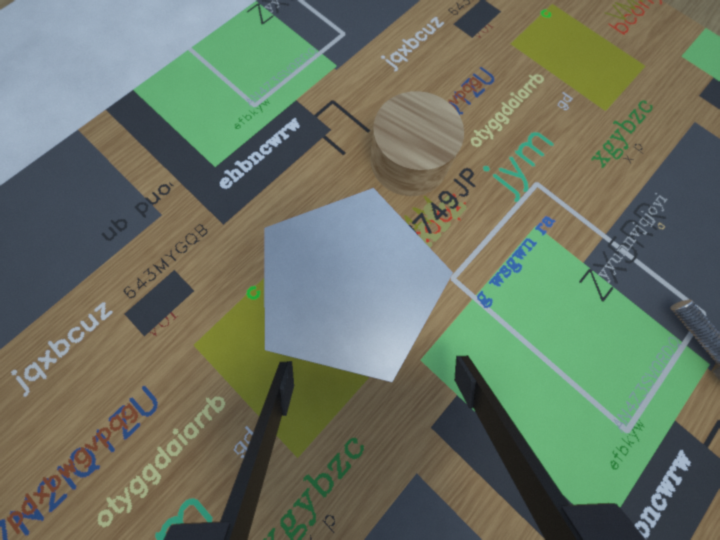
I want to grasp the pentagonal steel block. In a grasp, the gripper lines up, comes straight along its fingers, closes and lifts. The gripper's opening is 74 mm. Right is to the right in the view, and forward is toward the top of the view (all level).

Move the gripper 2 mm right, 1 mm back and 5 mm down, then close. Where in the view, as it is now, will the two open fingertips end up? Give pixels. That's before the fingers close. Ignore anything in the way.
[299, 375] and [456, 369]

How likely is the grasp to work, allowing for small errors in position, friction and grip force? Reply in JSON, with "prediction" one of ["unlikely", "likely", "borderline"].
{"prediction": "unlikely"}

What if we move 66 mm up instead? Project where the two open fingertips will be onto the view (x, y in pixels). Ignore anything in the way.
[247, 391] and [532, 380]

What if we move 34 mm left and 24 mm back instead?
[212, 430] and [382, 423]

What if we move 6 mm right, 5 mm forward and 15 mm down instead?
[312, 361] and [457, 356]

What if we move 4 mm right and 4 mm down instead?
[304, 372] and [461, 367]
